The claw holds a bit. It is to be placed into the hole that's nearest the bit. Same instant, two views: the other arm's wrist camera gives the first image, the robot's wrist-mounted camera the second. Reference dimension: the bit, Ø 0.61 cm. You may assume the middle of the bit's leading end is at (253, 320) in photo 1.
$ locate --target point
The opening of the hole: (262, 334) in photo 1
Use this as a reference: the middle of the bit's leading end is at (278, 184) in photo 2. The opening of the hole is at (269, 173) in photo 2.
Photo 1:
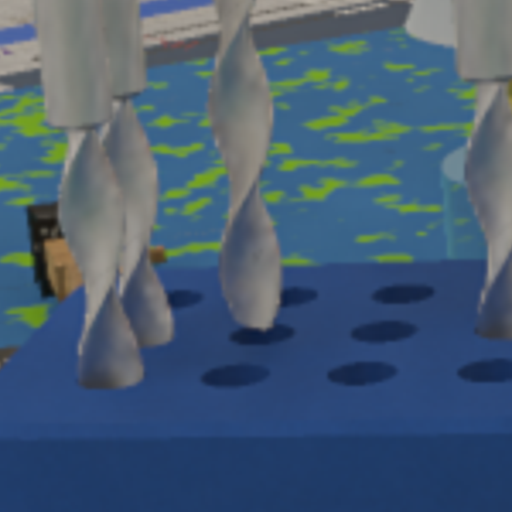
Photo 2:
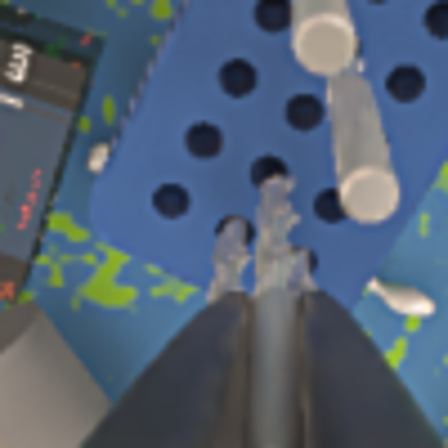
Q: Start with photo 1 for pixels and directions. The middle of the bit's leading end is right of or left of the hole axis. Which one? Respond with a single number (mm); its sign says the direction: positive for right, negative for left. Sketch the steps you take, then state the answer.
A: Leading end at (253, 320), hole at (262, 334)
Gap along the axis ≈ 2.0 mm
Pushed straight in, it lands at (255, 340)
Its miss has a component of 7.3 px left
Scale that way ≈ 10.5 px/mm
Offset = 7.3 / 10.5 = 0.7 mm
So: -0.7
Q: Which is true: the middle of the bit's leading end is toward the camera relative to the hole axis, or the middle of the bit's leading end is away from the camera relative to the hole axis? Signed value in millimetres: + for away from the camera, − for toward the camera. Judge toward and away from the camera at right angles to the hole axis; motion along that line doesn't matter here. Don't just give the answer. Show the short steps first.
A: Photo 1: leading end at (253, 320), hole at (262, 334)
Photo 2: leading end at (278, 184), hole at (269, 173)
Let g be the gap along the axis, d the offset away from photo 1's camera, and s the offset to the right in photo 1
s ≈ -0.7 mm
In photo 1 it looks 1.4 mm out along the axis: 0.95 g + 0.3 d = 1.4
In photo 2 it looks 1.6 mm across the axis (right is positive): -0.98 d + 0.21 s = 1.6
Solving: g = 2.0 mm, d = -1.8 mm
So: -1.8
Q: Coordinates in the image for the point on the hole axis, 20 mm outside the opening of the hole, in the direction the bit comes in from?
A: (242, 131)
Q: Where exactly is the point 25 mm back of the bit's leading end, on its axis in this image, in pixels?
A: (236, 61)
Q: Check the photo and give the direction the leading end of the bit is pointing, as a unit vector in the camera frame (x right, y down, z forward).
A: [0.06, 0.97, 0.25]
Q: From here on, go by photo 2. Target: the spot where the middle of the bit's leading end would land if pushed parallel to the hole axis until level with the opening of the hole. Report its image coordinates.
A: (278, 180)
